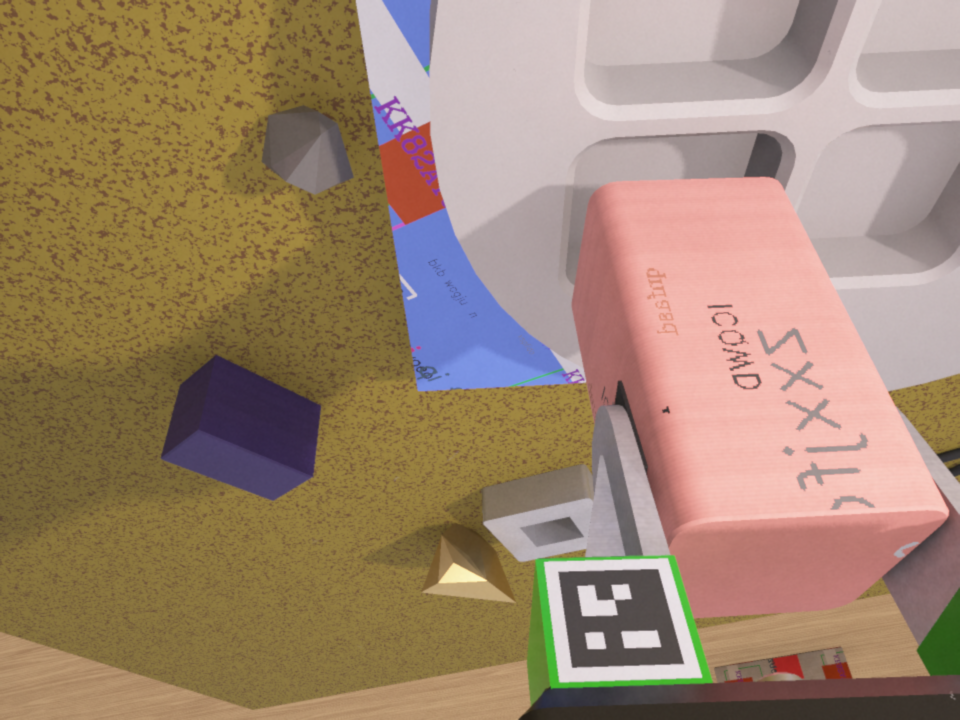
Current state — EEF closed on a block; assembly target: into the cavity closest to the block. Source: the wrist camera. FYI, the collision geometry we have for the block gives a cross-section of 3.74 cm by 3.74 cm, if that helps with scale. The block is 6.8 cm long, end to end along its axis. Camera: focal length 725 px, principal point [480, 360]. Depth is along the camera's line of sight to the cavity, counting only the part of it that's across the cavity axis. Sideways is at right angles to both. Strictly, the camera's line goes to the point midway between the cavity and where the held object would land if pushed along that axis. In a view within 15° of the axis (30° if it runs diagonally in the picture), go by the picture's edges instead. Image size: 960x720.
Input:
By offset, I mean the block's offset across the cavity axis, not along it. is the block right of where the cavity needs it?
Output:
no

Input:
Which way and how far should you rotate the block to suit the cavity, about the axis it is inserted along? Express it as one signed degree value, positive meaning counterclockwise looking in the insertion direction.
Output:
+2°

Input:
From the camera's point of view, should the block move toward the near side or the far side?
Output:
Toward the far side.
